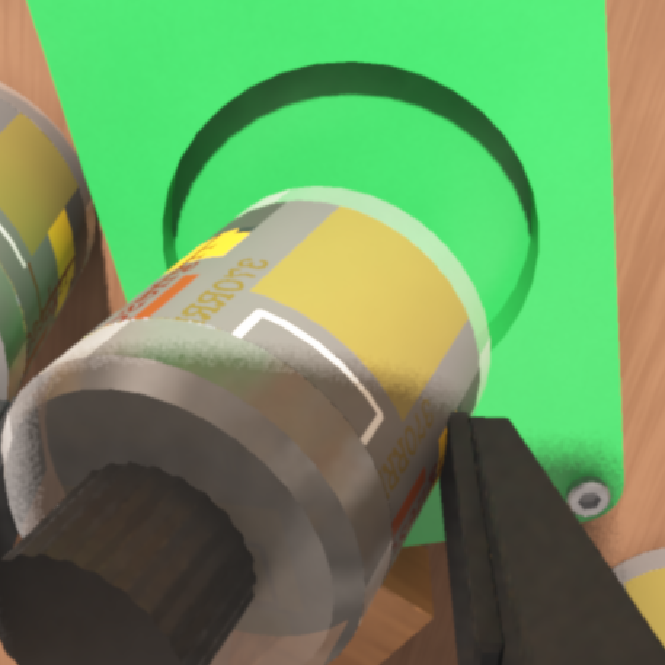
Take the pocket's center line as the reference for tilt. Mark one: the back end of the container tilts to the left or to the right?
left

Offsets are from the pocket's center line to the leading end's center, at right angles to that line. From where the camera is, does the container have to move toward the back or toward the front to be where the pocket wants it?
front
